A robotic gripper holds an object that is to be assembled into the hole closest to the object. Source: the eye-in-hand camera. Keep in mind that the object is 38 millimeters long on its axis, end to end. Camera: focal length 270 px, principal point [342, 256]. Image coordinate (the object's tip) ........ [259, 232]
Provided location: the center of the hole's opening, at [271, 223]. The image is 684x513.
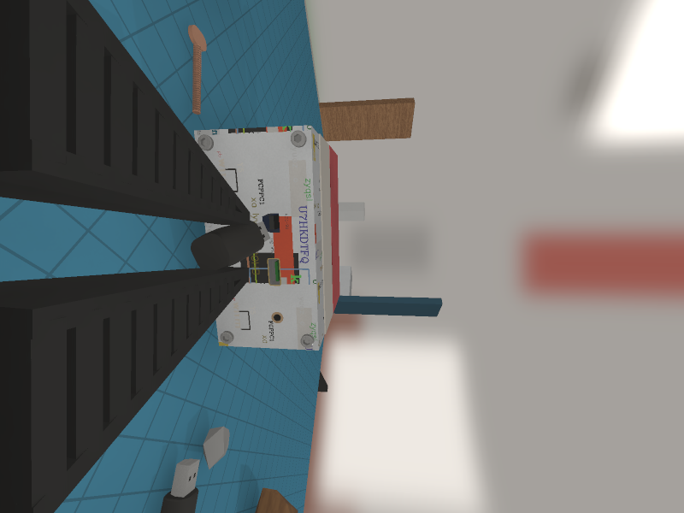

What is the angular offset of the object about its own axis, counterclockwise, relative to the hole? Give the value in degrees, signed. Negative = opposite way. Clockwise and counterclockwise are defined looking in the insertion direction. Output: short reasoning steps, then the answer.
Across its tip, its midline runs from [255, 224] to [263, 241]
Matched to the hole, that would run from [258, 223] to [260, 241]
So it's rolled about 20° counterclockwise
So: 20
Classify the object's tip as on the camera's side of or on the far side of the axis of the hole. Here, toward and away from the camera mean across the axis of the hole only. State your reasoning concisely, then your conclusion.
Tip at [259, 232], hole at [271, 223]
Gap along the axis ≈ 8.6 mm
Pushed straight in, it lands at [267, 230]
Its miss has a component of 5.7 px away from the camera
Scale that way ≈ 2.04 px/mm
Offset = 5.7 / 2.04 = 2.8 mm
So: far side
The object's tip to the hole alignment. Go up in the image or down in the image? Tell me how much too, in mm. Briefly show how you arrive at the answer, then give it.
Tip at [259, 232], hole at [271, 223]
Gap along the axis ≈ 8.6 mm
Pushed straight in, it lands at [267, 230]
Its miss has a component of 6.4 px down in the image
Scale that way ≈ 2.18 px/mm
Offset = 6.4 / 2.18 = 2.9 mm
So: up, 2.9 mm
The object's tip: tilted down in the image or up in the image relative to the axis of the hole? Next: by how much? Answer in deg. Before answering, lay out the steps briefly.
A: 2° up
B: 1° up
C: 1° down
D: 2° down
Tip at [259, 232]
30 mm back along its center line: [223, 247]
If it were straight, that would be at [222, 243]
The difference has a component of 4.1 px down in the image
At about 3.08 px/mm, that's 4.1 / 3.08 = 1.3 mm
Its rear end leans asin(1.3 / 30) = 2° that way, so its tip points up in the image
So: A
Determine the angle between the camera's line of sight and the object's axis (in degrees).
25°
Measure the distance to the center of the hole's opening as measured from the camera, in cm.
13.1 cm
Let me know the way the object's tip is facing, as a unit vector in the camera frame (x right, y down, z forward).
[0.10, -0.25, 0.96]
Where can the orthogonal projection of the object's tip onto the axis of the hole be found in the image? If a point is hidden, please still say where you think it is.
[263, 224]
